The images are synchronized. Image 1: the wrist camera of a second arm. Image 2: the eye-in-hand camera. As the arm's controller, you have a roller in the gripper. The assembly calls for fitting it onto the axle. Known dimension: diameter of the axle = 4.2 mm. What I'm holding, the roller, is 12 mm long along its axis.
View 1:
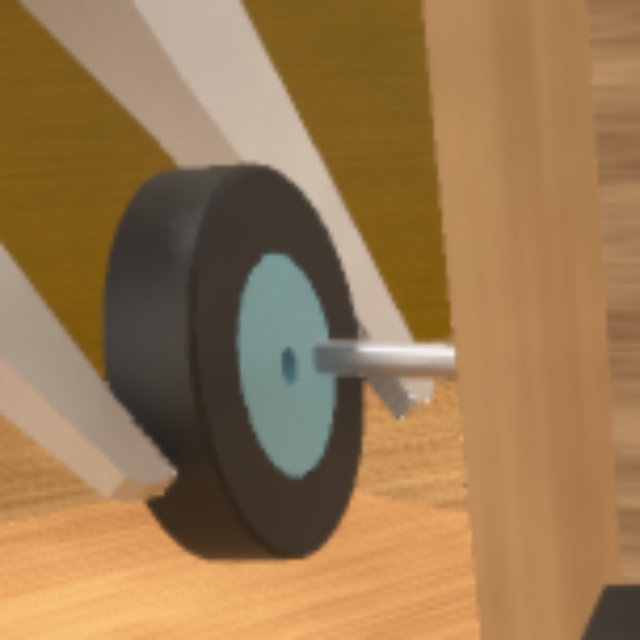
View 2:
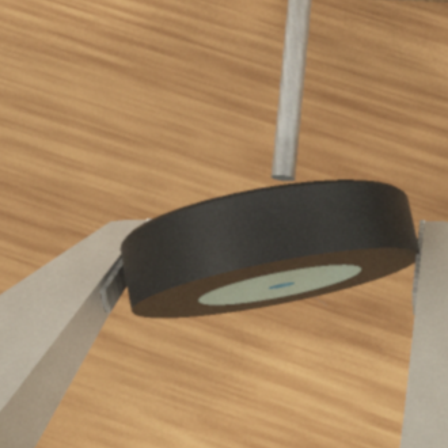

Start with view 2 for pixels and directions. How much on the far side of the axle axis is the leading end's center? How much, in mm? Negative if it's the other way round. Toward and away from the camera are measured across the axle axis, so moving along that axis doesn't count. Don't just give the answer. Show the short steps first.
View 2: leading end at (268, 222), axle at (283, 178)
View 1: leading end at (289, 366), axle at (323, 357)
Let g be the gap along the axis, d the offset away from view 2's camera, and s the offset to the right in view 2
s ≈ -1.7 mm
In view 2 it looks 8.0 mm out along the axis: 0.97 g + 0.24 d = 8.0
In view 1 it looks 1.4 mm across the axis (down is positive): 0.92 d + 0.39 s = 1.4
Solving: g = 7.7 mm, d = 2.2 mm
So: 2.2
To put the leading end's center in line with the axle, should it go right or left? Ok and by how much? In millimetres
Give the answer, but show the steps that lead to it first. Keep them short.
Leading end at (268, 222), axle at (283, 178)
Gap along the axis ≈ 7.7 mm
Pushed straight on, it lands at (272, 180)
Its miss has a component of 9.9 px left
Scale that way ≈ 5.78 px/mm
Offset = 9.9 / 5.78 = 1.7 mm
So: 1.7 mm right
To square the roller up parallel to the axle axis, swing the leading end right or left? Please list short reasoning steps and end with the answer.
Leading end at (268, 222)
10 mm back along its center line: (279, 277)
If it were straight, that would be at (263, 278)
The difference has a component of 16.3 px right
At about 5.84 px/mm, that's 16.3 / 5.84 = 2.8 mm
Its rear end leans asin(2.8 / 10) = 16° that way, so its leading end points left
So: right
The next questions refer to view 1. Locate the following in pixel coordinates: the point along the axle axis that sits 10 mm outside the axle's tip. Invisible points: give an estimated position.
(262, 354)
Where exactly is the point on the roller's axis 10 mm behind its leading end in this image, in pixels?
(218, 369)
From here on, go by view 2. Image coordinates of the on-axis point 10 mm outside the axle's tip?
(277, 233)
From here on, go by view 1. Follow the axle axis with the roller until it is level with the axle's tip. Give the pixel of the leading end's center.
(336, 368)
